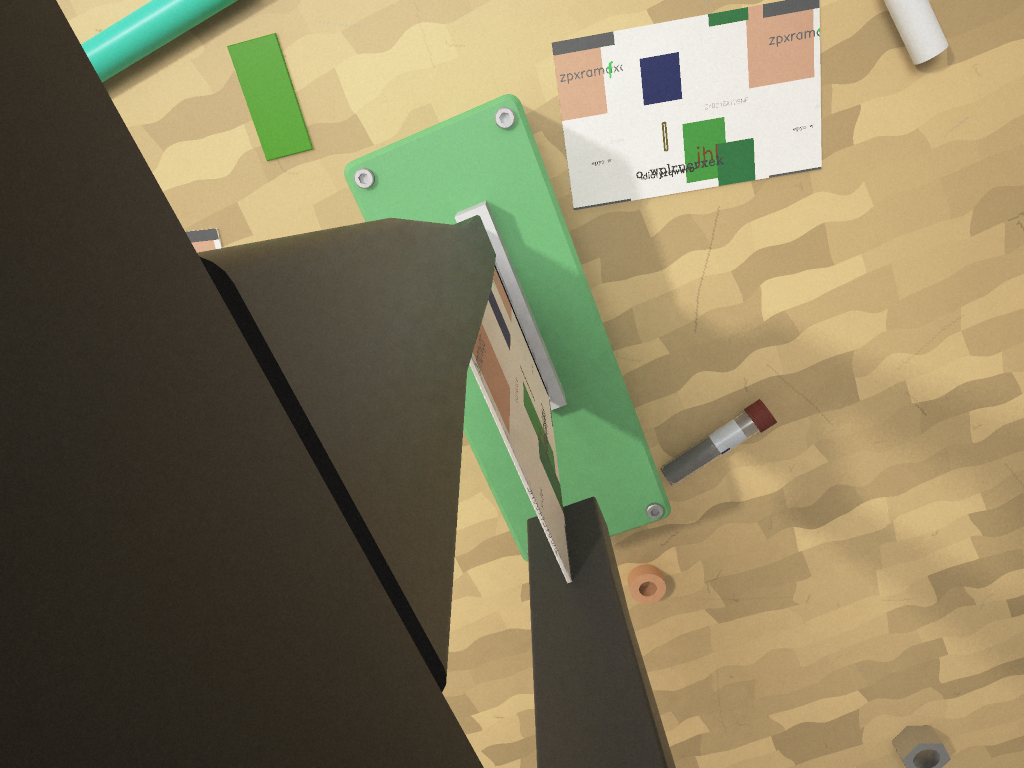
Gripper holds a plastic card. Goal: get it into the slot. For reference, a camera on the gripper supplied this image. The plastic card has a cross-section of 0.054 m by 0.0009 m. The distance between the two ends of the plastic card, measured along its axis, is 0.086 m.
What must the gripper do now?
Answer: It's lined up and straight, so guide it straight in.
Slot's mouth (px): (513, 315)
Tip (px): (513, 317)
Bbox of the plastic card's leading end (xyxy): [476, 230, 547, 396]
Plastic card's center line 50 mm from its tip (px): (513, 379)
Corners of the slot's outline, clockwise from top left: (474, 228), (479, 226), (548, 395), (544, 397)
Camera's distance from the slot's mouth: 19.8 cm
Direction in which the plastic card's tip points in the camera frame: [0.00, -0.35, 0.94]
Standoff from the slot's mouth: 1 mm
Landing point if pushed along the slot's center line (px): (513, 315)
